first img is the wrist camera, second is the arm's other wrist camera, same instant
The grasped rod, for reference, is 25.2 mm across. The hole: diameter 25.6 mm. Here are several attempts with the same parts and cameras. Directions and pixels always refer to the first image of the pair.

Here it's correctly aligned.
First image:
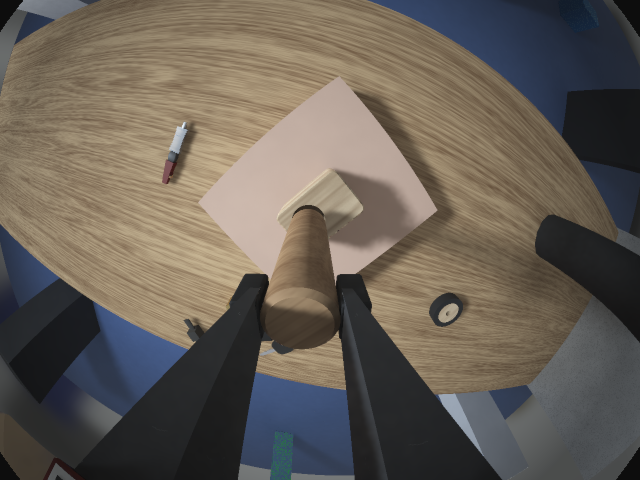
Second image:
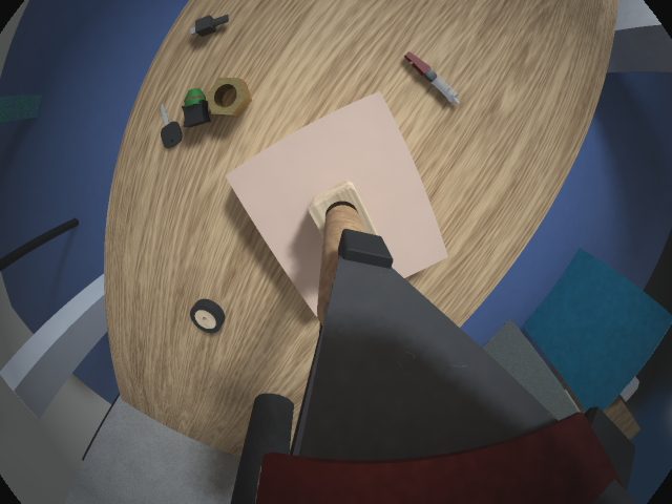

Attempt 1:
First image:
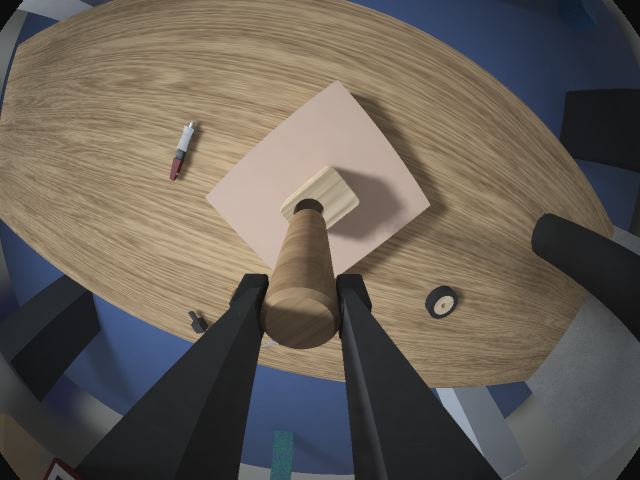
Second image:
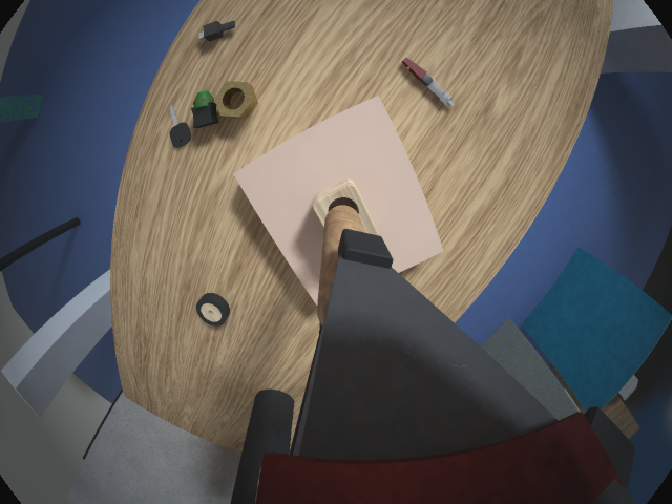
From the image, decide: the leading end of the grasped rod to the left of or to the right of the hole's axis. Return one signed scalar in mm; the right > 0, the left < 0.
-0.1

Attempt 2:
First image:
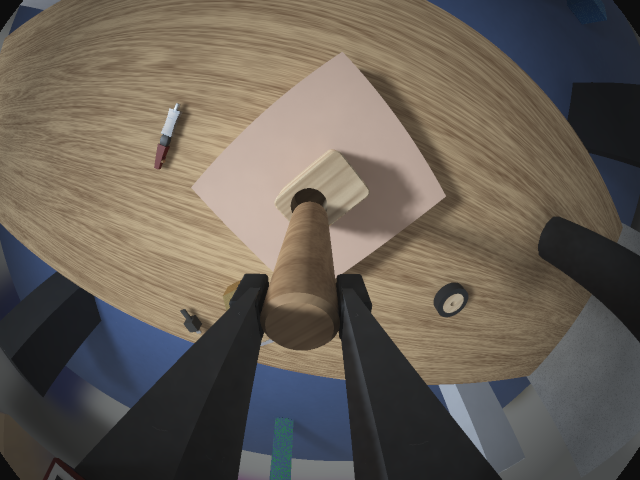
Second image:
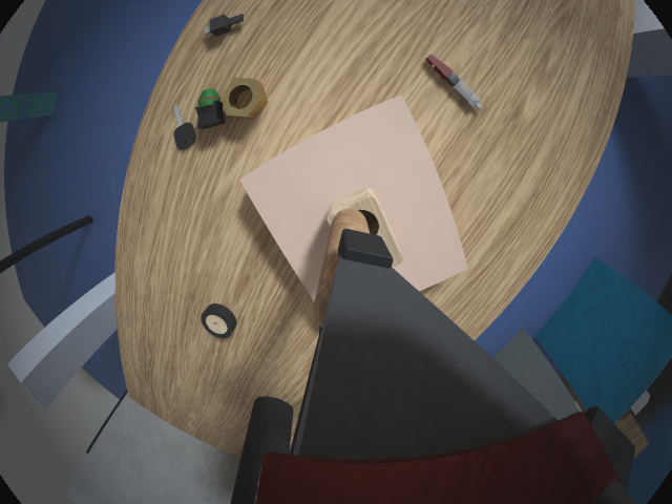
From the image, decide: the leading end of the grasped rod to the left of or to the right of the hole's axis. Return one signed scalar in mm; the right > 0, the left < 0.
1.1

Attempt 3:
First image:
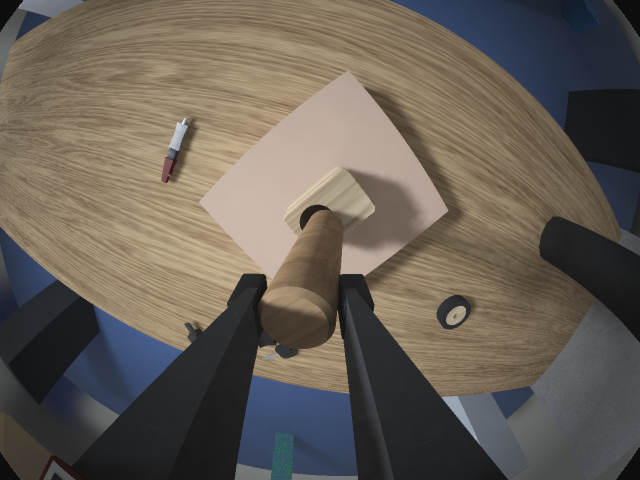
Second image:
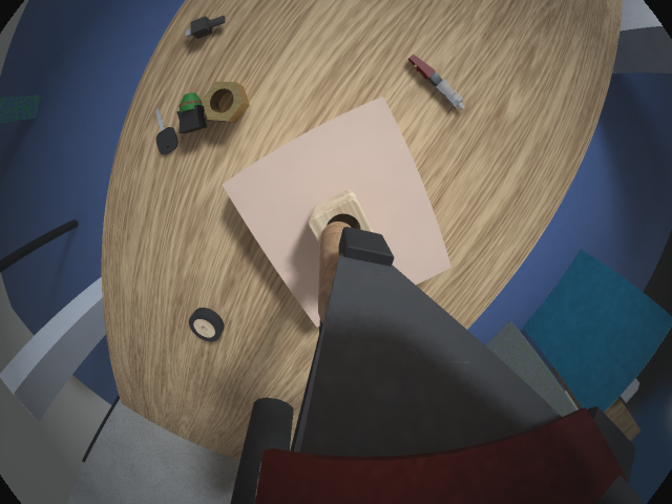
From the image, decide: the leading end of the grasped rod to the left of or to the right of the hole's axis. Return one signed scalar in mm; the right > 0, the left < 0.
5.6

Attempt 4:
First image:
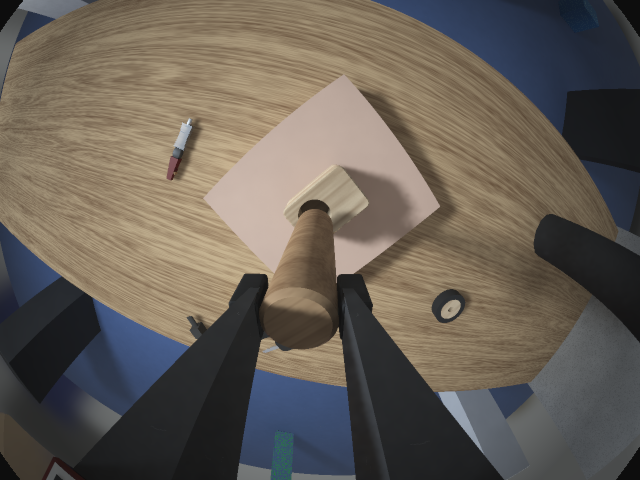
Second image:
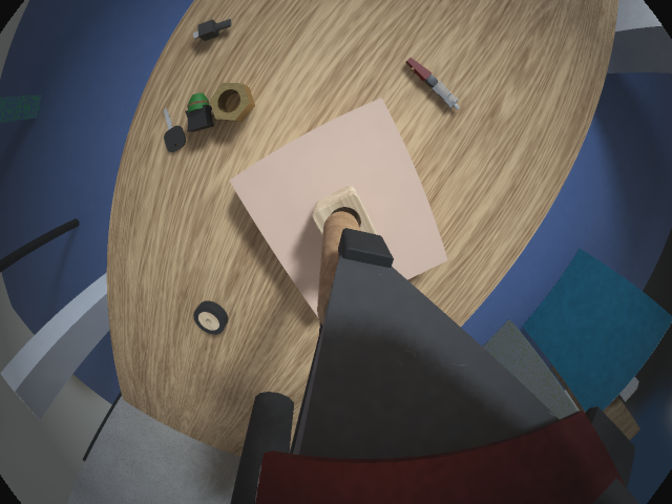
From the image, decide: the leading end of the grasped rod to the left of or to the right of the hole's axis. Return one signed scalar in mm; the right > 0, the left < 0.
0.2

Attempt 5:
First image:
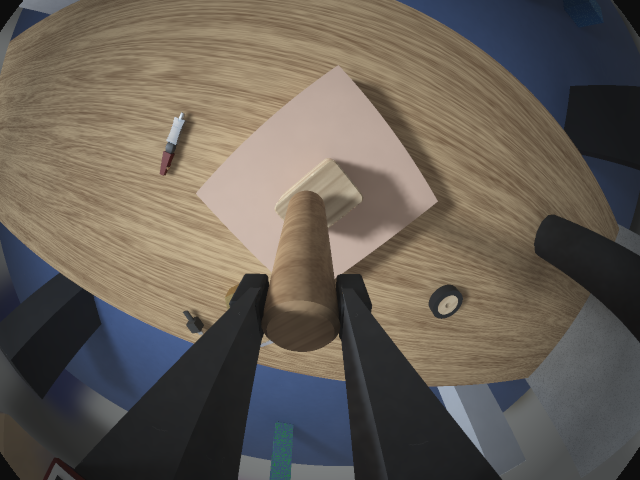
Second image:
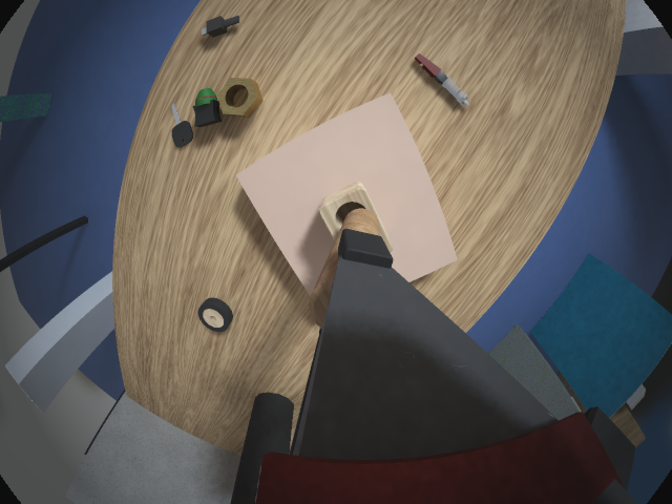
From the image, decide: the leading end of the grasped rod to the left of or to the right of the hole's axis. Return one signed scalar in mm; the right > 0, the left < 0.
0.3
